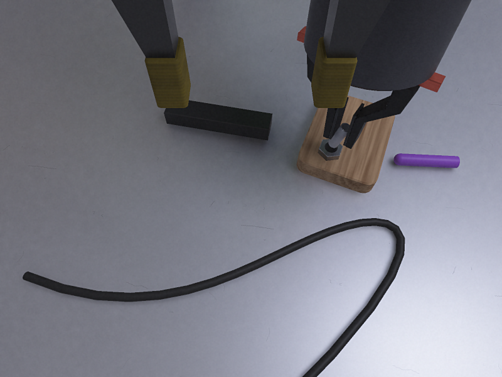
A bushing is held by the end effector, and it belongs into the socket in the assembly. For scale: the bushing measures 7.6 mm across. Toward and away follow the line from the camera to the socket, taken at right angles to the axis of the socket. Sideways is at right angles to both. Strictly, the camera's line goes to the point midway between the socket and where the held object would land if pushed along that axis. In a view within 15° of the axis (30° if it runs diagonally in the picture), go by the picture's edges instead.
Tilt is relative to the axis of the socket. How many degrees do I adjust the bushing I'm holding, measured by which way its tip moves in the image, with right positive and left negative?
11.6°
